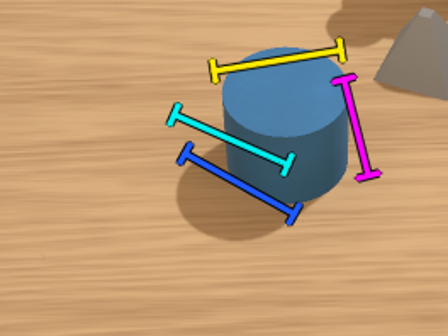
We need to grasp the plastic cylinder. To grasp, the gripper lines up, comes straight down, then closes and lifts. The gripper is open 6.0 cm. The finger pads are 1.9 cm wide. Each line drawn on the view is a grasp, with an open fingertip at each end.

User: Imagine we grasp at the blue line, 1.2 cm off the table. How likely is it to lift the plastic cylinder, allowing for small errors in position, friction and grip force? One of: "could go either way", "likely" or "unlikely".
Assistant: unlikely
